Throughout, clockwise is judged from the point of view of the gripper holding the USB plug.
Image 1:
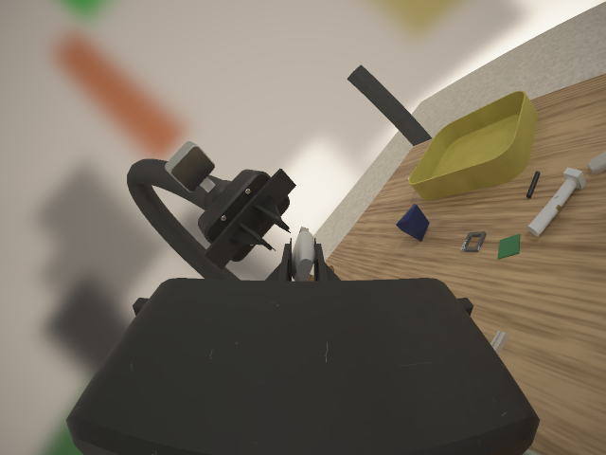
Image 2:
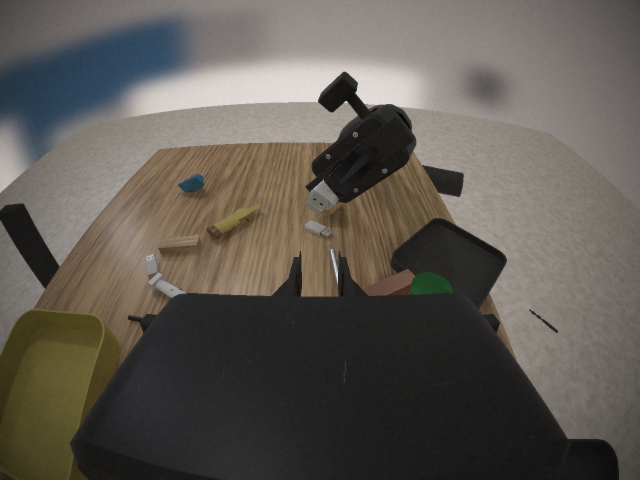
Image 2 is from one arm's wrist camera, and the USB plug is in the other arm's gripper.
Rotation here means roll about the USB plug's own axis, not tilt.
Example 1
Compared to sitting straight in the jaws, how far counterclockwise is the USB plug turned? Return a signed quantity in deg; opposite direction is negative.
-18
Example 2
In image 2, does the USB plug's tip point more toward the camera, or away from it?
Toward
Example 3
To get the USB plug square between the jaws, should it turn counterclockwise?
Yes
